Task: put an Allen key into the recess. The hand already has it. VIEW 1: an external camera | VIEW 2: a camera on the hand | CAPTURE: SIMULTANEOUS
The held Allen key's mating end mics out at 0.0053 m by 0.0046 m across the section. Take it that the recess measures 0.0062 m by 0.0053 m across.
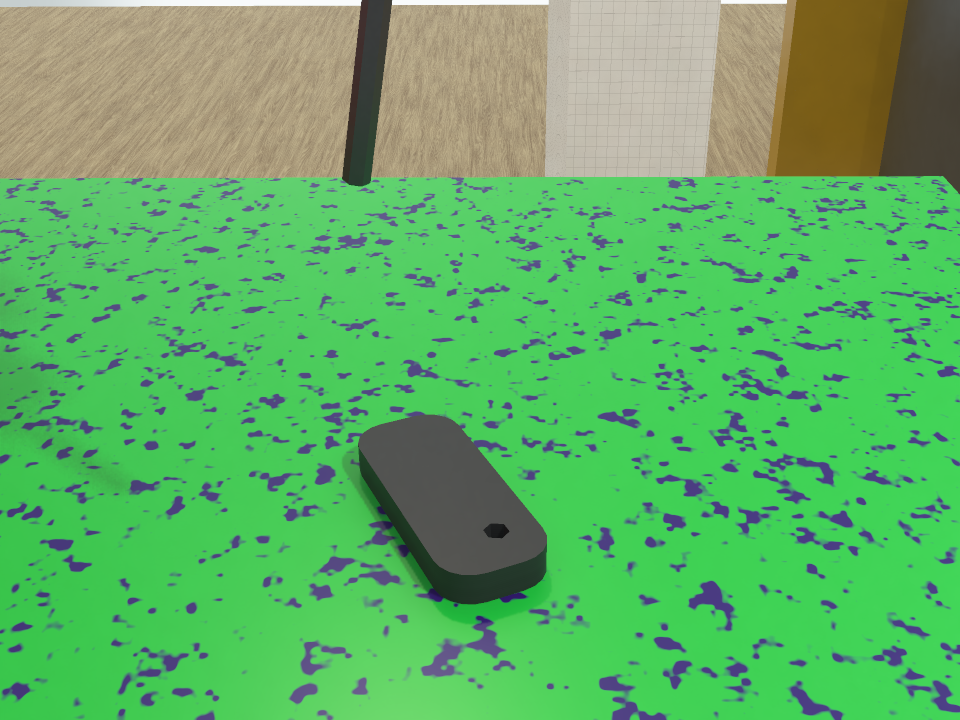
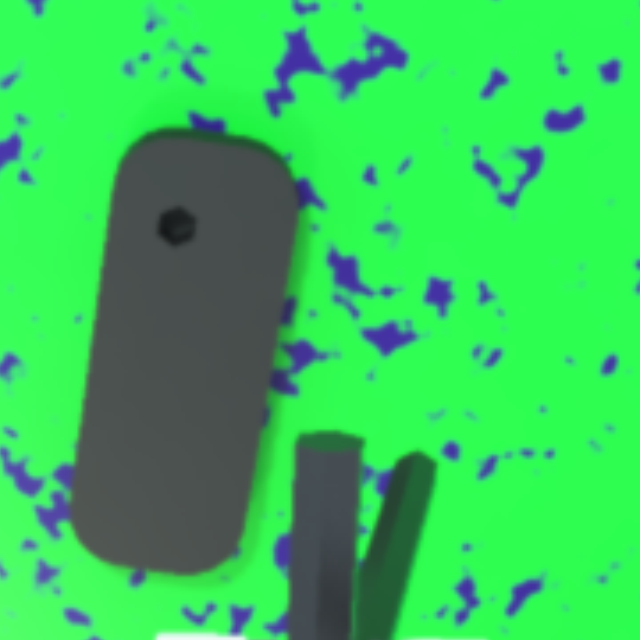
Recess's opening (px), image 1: (496, 530)
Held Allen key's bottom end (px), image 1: (356, 182)
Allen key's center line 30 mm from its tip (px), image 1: (374, 17)
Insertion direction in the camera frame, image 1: [0.01, 0.87, 0.50]
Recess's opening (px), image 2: (176, 226)
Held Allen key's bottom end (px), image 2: (416, 470)
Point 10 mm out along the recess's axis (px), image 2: (175, 244)
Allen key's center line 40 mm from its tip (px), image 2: (376, 605)
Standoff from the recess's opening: 89.0 mm
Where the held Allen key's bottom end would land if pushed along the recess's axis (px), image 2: (368, 258)
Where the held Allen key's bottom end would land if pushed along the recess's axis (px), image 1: (380, 562)

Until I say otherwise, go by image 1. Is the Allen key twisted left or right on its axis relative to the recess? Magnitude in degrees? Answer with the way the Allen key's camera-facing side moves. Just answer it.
Right, 7 degrees

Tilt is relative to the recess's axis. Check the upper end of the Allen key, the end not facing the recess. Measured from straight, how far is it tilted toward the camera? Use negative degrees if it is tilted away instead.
-3°

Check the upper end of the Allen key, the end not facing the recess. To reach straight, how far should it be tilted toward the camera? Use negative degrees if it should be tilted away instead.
3°

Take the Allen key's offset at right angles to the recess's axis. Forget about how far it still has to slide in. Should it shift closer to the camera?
No

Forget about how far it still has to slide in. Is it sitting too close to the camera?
Yes

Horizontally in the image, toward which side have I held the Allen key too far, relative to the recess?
The left.

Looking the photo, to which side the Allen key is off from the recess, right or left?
Left
